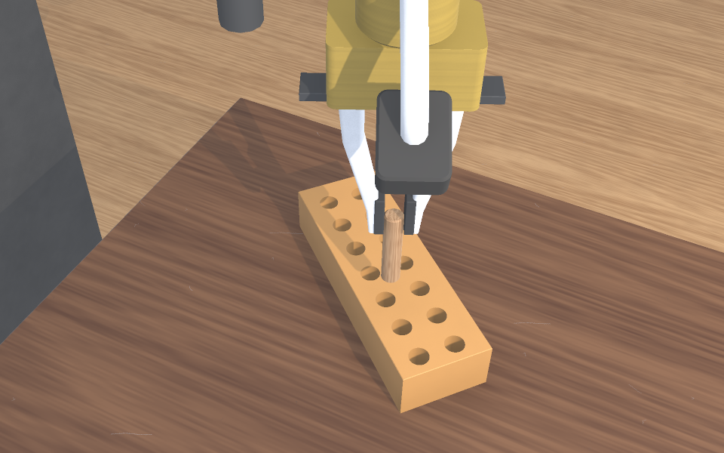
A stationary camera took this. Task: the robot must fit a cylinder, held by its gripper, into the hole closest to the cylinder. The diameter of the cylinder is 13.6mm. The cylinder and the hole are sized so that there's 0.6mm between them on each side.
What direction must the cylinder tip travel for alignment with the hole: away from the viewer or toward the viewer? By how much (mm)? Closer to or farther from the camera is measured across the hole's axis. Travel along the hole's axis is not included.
Toward, 2.3 mm
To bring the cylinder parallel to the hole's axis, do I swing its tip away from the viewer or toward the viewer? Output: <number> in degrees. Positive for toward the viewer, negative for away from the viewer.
0
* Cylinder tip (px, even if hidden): (390, 276)
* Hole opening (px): (385, 299)
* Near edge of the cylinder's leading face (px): (390, 282)
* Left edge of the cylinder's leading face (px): (382, 276)
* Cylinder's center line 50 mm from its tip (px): (393, 227)
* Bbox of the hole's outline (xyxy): [375, 291, 395, 307]
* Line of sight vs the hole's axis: 40°
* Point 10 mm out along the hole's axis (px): (386, 290)
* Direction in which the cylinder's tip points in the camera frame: [-0.02, 0.70, 0.71]
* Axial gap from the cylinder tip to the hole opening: 22.7 mm
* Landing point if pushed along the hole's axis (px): (389, 297)
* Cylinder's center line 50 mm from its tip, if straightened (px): (393, 227)
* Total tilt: 0°
